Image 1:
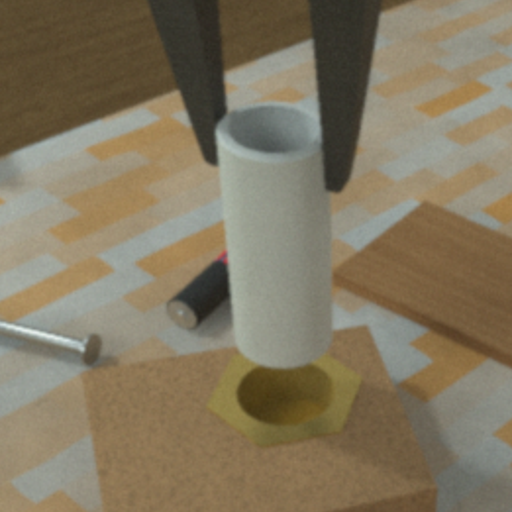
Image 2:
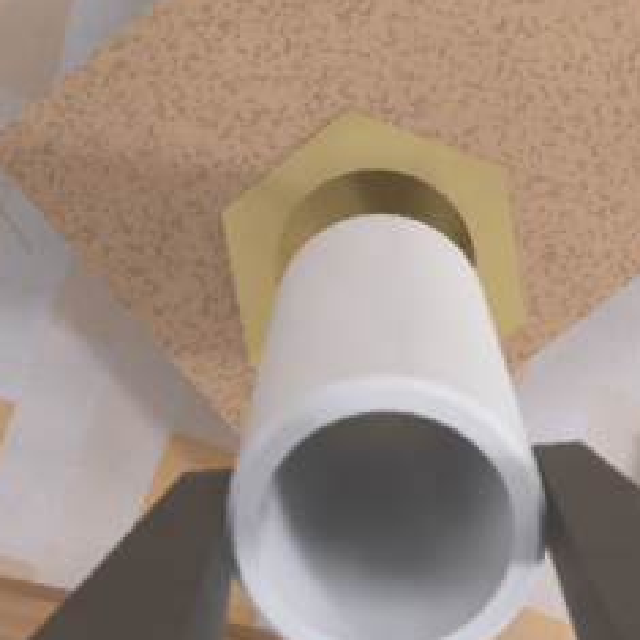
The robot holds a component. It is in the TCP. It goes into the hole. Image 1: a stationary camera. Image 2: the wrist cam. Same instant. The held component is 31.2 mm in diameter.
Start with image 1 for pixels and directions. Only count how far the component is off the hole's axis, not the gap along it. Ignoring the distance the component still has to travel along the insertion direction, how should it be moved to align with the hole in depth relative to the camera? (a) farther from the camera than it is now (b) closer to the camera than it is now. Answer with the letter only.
b

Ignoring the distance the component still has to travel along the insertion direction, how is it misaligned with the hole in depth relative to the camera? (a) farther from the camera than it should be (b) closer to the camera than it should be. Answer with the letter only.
a
